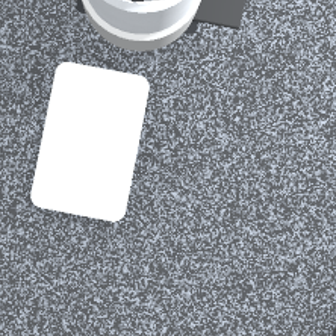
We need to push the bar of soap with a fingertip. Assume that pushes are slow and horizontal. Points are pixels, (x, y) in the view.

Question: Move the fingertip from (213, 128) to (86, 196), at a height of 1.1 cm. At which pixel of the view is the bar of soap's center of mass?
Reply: (91, 141)

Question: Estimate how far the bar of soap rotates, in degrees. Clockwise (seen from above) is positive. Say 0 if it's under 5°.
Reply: 30
